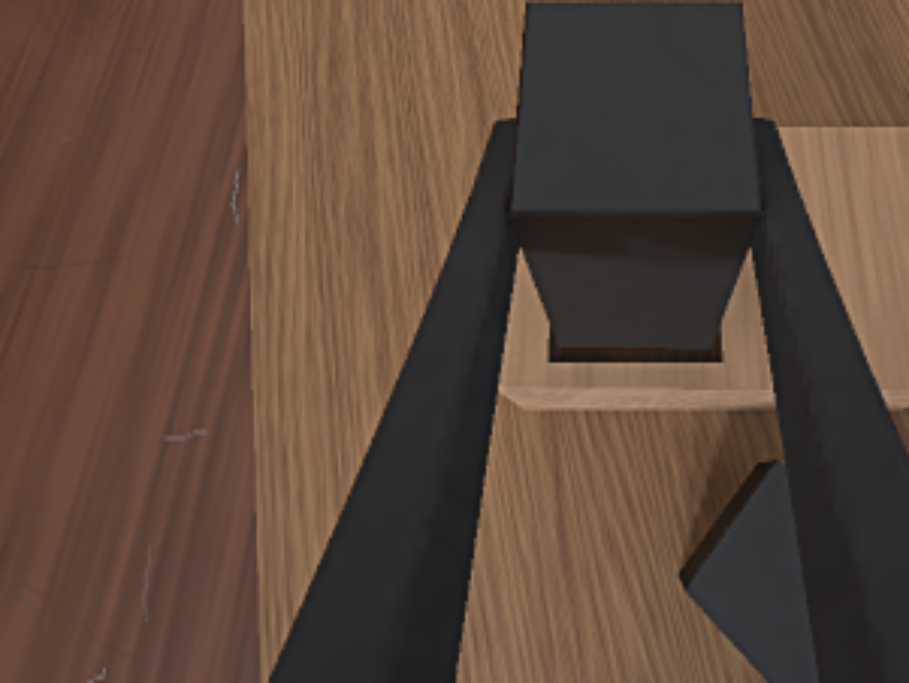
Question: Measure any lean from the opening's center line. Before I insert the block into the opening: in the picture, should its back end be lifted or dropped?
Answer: Dropped
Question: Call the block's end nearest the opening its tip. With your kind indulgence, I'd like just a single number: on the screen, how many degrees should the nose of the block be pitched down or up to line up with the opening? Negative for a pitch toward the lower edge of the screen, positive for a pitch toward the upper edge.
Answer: +3°
